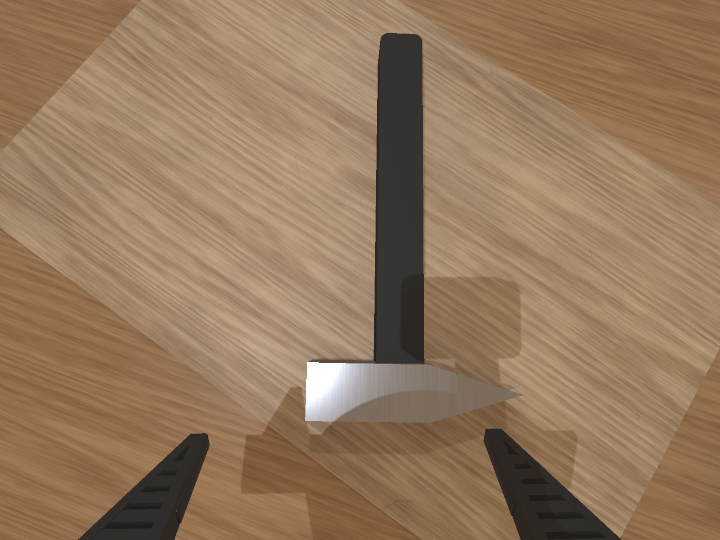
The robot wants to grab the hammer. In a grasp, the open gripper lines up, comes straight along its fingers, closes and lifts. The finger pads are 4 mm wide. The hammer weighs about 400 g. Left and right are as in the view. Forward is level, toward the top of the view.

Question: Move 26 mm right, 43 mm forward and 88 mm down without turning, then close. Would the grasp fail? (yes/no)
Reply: no

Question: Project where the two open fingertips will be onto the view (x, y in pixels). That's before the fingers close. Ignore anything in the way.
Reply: (325, 303) and (472, 302)

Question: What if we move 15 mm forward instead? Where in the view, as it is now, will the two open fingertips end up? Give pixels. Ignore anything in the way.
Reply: (212, 381) and (481, 378)

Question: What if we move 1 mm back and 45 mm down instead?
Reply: (249, 411) and (445, 408)

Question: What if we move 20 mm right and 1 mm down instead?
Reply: (286, 437) and (556, 433)

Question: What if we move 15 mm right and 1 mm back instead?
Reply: (266, 441) and (539, 436)

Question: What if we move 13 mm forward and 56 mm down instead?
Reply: (257, 371) and (437, 369)

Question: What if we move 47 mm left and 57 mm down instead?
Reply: (137, 404) and (322, 402)

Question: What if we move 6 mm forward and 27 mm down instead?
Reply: (237, 399) and (456, 396)

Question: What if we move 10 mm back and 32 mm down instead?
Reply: (238, 447) and (454, 443)
